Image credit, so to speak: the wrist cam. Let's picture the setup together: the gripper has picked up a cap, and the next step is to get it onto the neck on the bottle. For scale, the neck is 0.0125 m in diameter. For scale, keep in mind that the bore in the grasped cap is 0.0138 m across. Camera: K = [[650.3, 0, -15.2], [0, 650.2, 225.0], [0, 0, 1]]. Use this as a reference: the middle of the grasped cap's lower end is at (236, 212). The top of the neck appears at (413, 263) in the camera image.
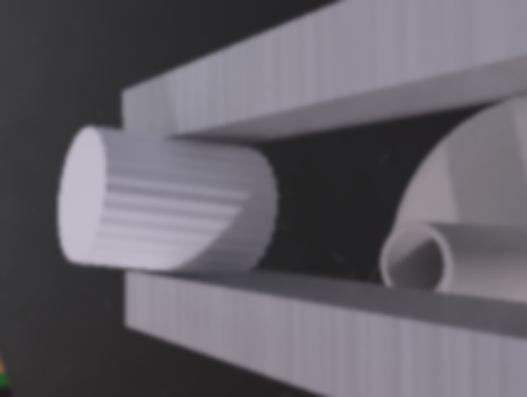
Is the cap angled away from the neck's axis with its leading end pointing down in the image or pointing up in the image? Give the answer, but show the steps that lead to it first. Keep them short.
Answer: Leading end at (236, 212)
20 mm back along its center line: (102, 196)
If it were straight, that would be at (101, 207)
The difference has a component of 10.5 px up in the image
At about 7.44 px/mm, that's 10.5 / 7.44 = 1.4 mm
Its tail end leans asin(1.4 / 20) = 4° that way, so its leading end points down in the image
So: Down
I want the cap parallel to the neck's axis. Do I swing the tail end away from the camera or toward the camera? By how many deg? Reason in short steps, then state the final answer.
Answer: If it were straight, the cap would be seen about 58° from end-on
It's seen about 58° from end-on
Its tail end leans 58 - 58 = 0°
So: 0°
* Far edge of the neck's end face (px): (380, 261)
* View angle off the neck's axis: 45°
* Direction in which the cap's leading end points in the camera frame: [0.98, 0.10, 0.19]
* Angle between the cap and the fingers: 93°
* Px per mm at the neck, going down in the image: 6.8
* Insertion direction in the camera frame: [0.98, 0.03, 0.19]
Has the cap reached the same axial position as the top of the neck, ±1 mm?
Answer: No
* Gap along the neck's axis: 28.0 mm
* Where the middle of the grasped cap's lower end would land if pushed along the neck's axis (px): (407, 218)
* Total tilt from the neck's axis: 4°
